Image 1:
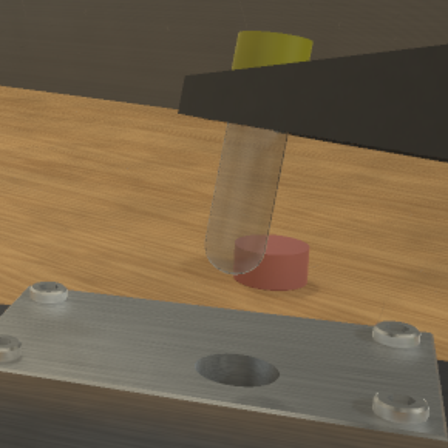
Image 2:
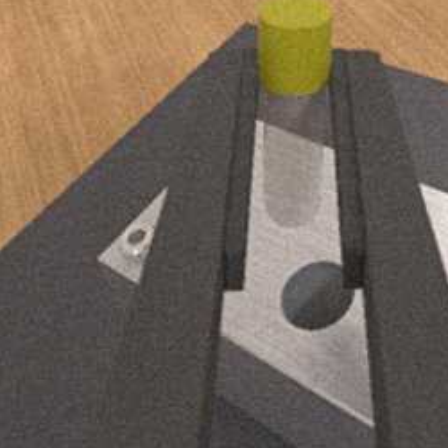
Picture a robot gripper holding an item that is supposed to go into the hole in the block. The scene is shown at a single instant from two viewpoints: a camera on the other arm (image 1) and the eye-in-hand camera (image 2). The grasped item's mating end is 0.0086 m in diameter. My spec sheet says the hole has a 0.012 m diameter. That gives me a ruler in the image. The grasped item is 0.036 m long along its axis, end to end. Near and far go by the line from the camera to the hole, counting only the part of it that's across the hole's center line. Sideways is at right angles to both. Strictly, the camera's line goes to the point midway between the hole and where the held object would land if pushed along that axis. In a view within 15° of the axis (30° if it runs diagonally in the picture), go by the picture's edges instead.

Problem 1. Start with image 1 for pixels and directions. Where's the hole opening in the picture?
(236, 369)
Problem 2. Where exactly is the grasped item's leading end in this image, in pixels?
(229, 273)
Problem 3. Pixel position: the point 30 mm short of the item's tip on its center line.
(268, 74)
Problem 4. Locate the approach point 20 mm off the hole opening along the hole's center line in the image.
(242, 242)
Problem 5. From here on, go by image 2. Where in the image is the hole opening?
(317, 294)
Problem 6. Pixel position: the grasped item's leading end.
(291, 219)
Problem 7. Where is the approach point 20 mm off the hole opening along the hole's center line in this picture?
(288, 204)
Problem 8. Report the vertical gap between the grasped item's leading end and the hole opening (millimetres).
14.7 mm
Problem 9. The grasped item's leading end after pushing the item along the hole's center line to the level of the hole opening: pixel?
(312, 284)
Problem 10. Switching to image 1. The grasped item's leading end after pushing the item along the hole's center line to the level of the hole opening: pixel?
(225, 365)
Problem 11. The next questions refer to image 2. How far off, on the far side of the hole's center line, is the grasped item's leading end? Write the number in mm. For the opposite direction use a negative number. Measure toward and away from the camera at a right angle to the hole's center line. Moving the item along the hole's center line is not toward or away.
2.1
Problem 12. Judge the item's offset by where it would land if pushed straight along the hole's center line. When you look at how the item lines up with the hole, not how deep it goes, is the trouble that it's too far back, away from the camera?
Yes
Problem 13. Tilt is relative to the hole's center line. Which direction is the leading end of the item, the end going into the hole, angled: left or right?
left
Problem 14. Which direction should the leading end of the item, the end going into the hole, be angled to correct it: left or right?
right
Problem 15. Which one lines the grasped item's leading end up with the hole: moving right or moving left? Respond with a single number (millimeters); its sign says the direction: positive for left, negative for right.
-0.2
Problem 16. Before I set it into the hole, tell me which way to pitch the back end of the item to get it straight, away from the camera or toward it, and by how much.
Toward the camera by 4°
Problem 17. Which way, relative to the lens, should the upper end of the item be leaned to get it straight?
Toward the lens
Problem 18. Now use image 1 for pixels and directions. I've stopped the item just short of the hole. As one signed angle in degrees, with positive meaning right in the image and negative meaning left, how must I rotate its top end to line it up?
-8°
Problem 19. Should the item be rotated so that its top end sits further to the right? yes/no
no
